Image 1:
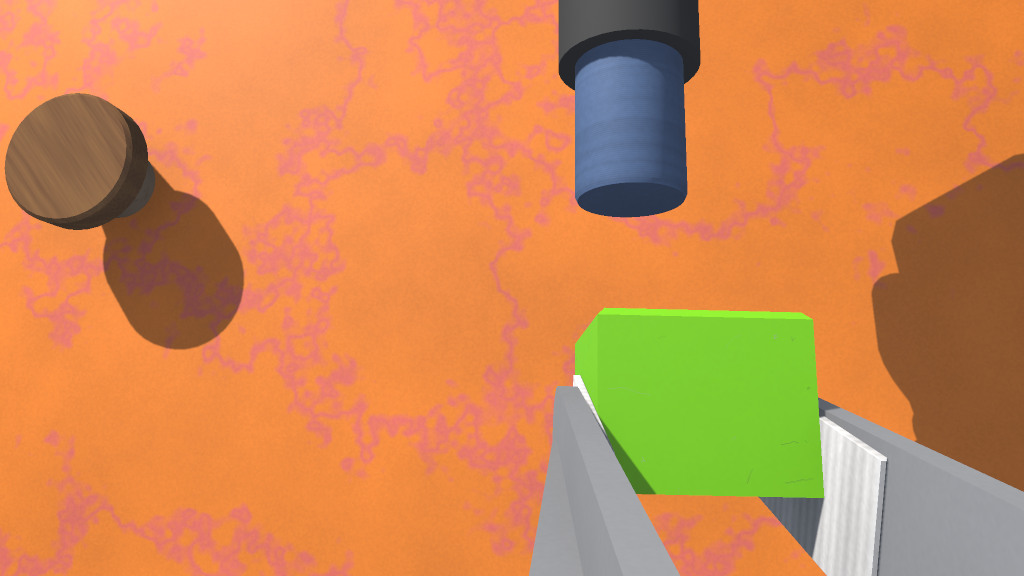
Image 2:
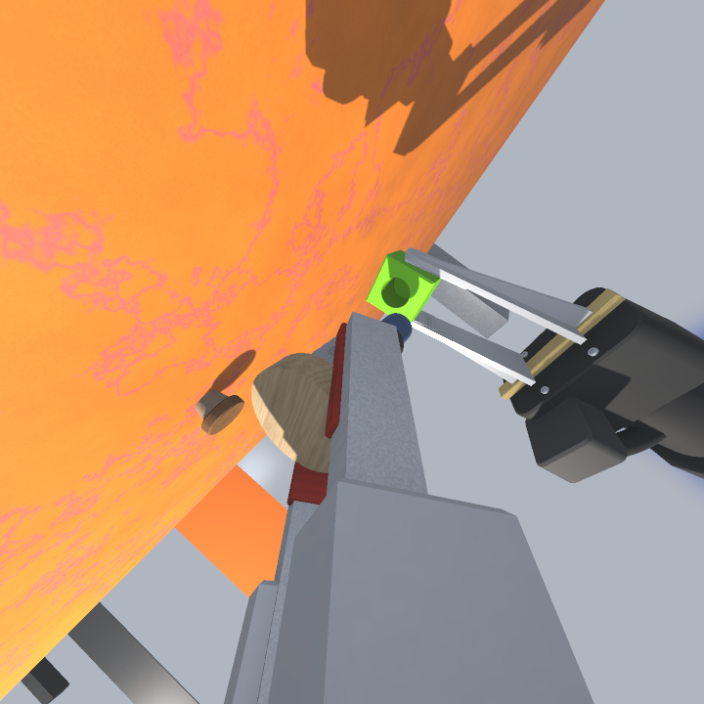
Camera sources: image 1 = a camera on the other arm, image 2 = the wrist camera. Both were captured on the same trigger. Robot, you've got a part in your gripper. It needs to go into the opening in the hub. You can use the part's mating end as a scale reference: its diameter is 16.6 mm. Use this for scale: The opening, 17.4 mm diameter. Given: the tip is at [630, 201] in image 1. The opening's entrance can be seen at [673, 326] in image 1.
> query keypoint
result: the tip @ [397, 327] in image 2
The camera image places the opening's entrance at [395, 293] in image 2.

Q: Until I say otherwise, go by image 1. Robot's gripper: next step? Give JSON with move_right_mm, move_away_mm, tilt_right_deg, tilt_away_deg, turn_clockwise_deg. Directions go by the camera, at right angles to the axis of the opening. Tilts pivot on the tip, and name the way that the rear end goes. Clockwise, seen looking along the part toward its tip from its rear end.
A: {"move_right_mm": 6.2, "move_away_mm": 15.0, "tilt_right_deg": 0, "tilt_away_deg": 0, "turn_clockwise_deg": 0}
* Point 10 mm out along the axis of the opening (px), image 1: [671, 266]
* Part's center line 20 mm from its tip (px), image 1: [628, 78]
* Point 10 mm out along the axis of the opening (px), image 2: [388, 297]
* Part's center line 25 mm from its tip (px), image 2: [378, 345]
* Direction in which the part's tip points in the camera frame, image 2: [0.48, -0.42, 0.77]
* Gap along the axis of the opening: 16.6 mm
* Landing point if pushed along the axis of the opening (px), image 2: [407, 317]
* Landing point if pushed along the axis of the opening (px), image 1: [632, 310]
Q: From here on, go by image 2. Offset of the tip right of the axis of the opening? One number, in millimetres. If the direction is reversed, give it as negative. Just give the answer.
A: 8.6
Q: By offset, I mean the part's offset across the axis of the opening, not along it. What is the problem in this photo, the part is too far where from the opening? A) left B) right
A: B
